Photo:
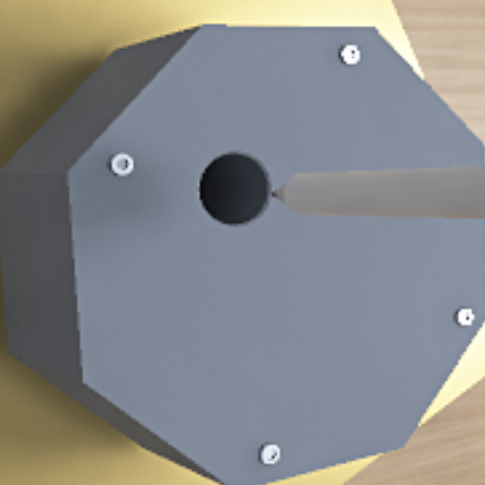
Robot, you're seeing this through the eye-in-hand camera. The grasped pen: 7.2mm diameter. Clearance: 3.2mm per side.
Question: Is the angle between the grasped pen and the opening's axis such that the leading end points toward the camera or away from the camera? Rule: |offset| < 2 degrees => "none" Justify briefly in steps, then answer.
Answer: If it were straight, the grasped pen would be seen about 25° from end-on
It's seen about 25° from end-on
Its back end leans 25 - 25 = 0°
So: none
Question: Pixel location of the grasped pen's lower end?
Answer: (273, 194)
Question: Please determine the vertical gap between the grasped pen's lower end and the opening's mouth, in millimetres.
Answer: 15.3 mm
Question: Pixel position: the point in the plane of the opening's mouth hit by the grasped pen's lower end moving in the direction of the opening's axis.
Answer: (237, 194)
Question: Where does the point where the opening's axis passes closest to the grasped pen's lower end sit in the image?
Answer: (270, 188)
